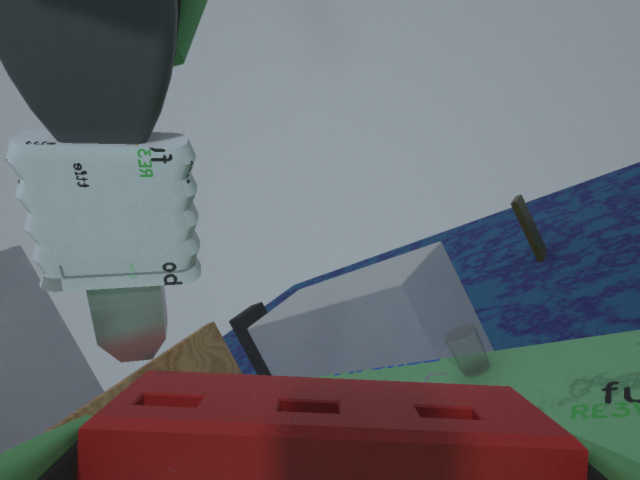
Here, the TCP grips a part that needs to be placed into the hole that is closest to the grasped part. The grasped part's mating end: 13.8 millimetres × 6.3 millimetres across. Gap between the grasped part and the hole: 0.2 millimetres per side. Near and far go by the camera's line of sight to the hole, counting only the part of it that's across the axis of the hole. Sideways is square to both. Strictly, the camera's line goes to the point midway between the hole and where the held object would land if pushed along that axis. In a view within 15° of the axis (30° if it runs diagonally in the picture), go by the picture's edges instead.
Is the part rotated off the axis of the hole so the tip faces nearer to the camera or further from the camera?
Further

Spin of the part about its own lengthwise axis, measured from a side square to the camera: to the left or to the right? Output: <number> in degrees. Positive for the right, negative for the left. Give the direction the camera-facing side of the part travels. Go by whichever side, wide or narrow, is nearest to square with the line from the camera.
-12

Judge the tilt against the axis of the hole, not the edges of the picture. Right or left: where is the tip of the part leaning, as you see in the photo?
right

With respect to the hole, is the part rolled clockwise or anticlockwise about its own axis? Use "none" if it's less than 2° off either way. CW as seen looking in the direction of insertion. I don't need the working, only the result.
Anticlockwise

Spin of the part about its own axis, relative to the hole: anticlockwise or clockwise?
Anticlockwise

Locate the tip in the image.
x=137, y=356

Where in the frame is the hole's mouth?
x=168, y=399

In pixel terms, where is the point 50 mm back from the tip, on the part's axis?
x=105, y=141

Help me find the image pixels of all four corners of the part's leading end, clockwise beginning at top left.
x=123, y=353, x=153, y=350, x=152, y=359, x=121, y=362

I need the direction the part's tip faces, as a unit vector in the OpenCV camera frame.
[-0.09, 0.88, 0.47]

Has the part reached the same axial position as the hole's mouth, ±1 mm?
No

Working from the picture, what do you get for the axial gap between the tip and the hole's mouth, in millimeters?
10.3 mm

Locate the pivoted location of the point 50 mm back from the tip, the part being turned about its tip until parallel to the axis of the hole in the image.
x=147, y=138
